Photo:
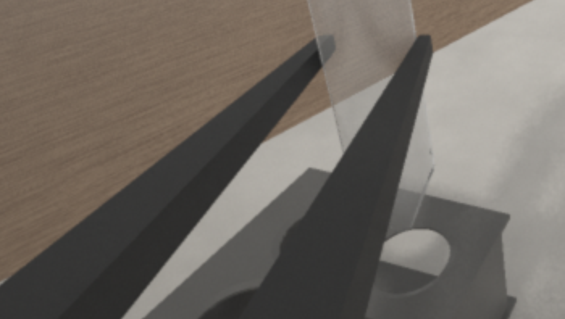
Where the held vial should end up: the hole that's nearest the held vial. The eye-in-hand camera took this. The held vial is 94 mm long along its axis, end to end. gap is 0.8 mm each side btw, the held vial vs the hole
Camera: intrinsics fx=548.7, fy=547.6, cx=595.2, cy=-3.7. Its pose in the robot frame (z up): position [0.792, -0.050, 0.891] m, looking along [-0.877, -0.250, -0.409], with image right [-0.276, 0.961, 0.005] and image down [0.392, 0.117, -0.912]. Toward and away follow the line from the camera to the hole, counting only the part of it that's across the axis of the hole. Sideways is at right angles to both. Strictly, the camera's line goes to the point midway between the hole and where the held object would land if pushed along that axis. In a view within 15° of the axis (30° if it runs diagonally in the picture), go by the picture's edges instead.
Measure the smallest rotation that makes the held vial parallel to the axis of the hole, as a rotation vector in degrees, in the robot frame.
[0, 0, 0]
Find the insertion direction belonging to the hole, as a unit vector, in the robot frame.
[0.00, 0.00, -1.00]
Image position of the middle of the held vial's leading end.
(403, 225)
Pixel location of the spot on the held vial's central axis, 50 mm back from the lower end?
(377, 88)
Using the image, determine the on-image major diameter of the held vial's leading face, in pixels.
21 px
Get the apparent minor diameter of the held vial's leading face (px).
14 px
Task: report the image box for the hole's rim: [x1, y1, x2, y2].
[366, 225, 449, 291]
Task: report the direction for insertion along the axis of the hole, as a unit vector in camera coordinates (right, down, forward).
[0.00, 0.91, 0.41]
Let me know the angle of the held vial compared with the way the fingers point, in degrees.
90 degrees
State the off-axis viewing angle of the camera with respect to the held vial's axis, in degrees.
46 degrees
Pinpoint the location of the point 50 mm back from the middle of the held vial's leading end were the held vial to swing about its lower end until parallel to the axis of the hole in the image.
(377, 88)
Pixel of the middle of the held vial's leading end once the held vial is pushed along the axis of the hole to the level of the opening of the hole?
(408, 255)
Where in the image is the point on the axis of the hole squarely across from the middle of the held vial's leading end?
(403, 225)
